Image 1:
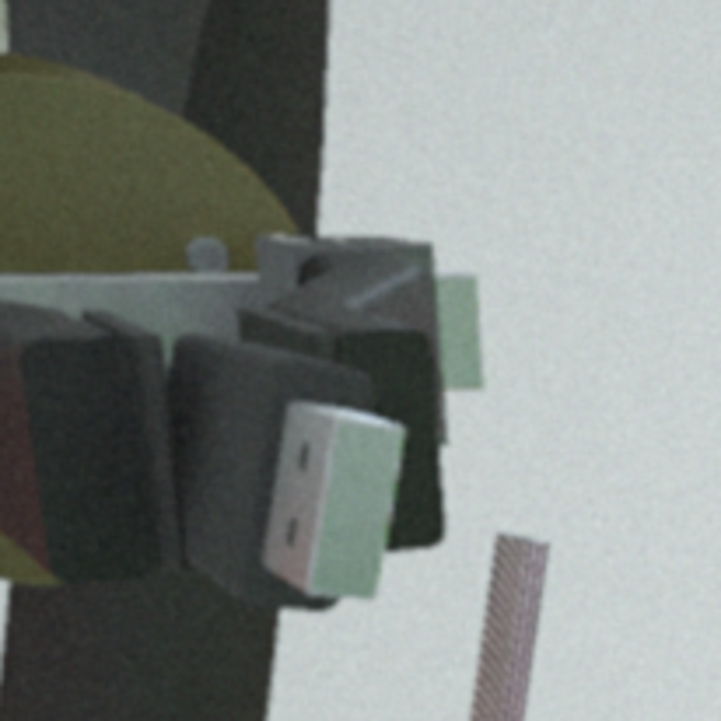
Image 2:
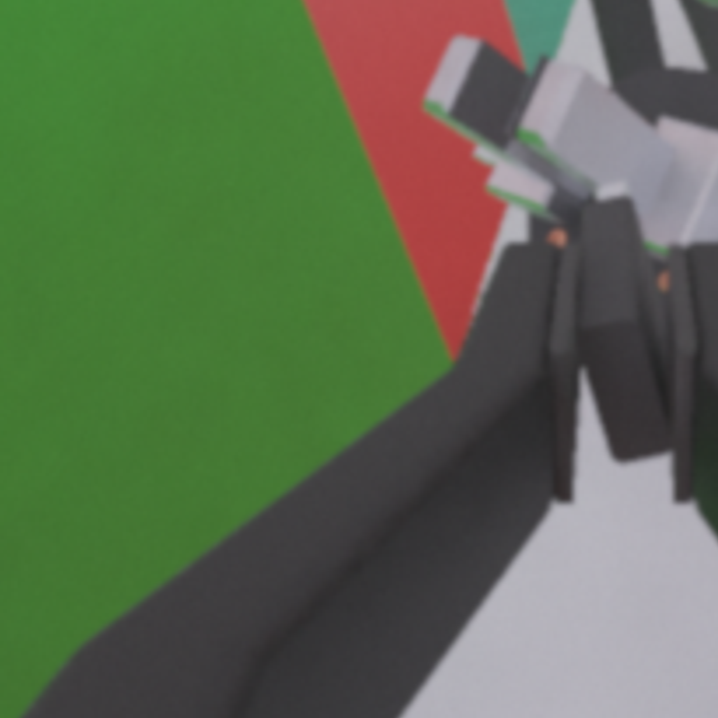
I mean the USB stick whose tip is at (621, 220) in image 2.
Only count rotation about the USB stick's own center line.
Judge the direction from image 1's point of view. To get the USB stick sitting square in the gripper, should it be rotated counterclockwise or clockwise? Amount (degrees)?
Counterclockwise, 14°
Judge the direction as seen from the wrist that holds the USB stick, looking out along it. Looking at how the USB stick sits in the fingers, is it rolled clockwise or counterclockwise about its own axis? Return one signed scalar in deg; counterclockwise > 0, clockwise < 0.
14
